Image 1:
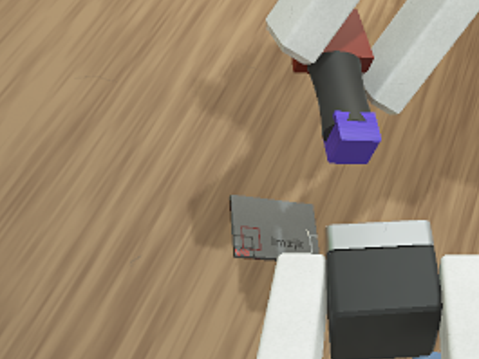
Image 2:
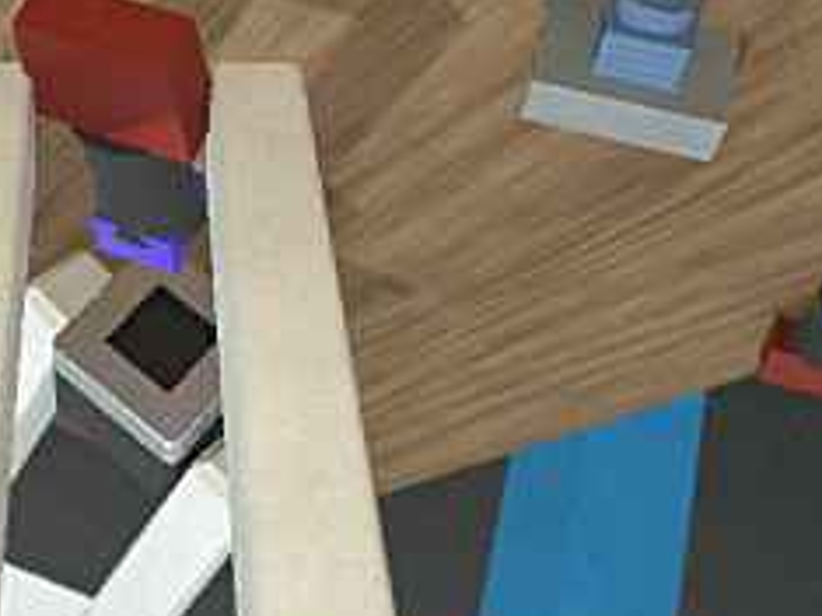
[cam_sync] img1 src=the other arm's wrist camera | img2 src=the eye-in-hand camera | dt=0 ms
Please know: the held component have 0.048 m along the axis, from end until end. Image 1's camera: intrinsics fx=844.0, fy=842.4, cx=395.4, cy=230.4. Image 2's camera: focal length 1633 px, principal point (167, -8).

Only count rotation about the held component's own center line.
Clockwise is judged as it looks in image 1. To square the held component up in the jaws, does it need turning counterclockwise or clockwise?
clockwise
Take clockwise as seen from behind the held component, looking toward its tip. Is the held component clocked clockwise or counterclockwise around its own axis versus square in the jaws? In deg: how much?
clockwise, 25°
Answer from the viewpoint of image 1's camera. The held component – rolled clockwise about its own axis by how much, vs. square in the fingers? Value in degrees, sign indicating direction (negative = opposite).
-25
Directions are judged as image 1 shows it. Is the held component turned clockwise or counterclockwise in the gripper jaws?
counterclockwise
